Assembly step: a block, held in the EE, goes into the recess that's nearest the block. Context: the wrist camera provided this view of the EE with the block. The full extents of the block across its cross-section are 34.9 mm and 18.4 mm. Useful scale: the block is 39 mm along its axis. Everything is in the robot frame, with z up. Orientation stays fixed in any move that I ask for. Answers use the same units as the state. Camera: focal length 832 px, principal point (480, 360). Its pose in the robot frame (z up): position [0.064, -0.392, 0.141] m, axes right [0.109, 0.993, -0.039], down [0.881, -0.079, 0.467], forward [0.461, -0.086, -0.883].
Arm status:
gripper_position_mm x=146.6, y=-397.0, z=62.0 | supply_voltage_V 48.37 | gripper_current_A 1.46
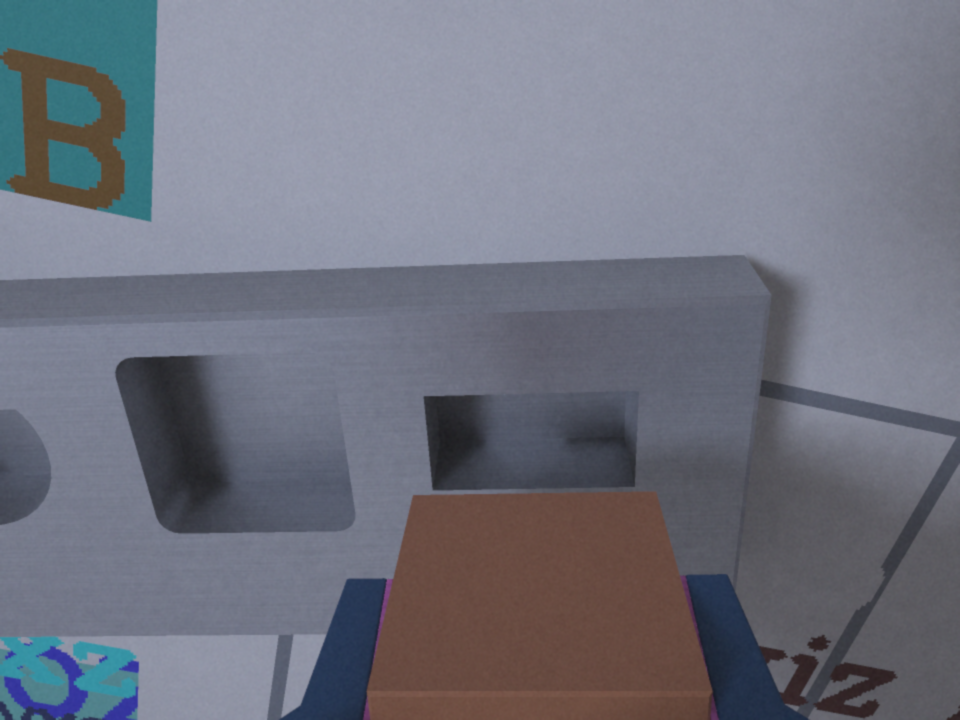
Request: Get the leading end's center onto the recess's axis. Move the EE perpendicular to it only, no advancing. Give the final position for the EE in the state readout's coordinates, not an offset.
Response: x=145.2, y=-396.9, z=62.0

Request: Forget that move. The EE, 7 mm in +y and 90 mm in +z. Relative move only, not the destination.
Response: x=0.0, y=7.0, z=90.0
